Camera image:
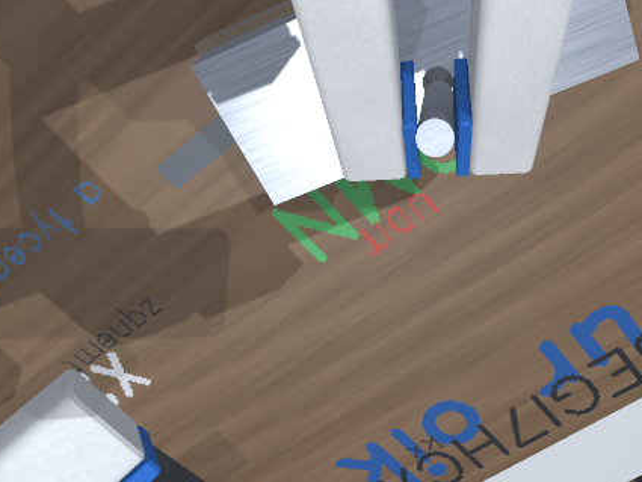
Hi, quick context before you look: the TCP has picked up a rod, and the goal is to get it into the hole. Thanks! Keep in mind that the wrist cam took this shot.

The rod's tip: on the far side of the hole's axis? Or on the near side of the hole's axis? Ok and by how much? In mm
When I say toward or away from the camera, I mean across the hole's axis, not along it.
far side, 1.5 mm

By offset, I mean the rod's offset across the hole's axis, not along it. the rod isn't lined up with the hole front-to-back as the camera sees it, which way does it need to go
forward, toward the camera

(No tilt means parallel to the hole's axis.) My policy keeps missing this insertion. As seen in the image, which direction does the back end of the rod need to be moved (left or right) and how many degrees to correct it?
Right, 2 degrees

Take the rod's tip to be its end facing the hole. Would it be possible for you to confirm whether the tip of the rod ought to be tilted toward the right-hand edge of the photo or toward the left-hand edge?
It ought to be tilted toward the left-hand edge.

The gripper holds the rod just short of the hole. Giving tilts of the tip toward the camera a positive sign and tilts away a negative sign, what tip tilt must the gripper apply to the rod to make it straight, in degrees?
+7°
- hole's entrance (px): (437, 82)
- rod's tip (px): (438, 95)
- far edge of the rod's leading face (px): (440, 110)
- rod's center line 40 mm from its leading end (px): (435, 136)
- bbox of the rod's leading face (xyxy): [424, 80, 453, 110]
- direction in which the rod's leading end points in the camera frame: [0.01, -0.43, 0.90]
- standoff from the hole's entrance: 5.9 mm
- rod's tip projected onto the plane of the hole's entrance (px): (438, 88)
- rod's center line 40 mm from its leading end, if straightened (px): (446, 162)
